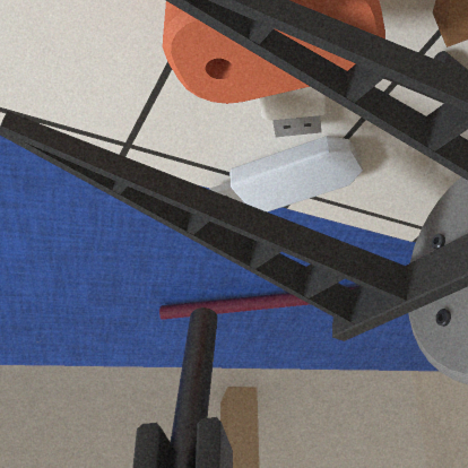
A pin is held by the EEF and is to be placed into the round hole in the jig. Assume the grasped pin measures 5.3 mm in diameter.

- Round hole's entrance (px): (219, 68)
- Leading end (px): (203, 316)
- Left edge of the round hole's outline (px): (205, 68)
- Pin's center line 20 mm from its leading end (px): (193, 398)
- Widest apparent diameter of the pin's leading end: 28 px
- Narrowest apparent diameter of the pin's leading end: 20 px
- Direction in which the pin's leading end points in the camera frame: [-0.10, -0.53, 0.84]
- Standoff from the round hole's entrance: 42 mm
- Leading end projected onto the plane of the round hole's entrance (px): (207, 151)

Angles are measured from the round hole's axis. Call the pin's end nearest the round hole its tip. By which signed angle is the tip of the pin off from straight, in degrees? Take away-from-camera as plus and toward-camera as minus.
+21°

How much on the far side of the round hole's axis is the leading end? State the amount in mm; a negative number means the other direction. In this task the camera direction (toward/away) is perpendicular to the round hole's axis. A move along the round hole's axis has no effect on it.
+26

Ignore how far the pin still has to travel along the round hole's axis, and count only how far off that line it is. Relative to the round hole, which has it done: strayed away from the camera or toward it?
away

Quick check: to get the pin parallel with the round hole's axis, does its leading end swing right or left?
Left

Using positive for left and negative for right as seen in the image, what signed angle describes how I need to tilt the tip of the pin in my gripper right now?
4°
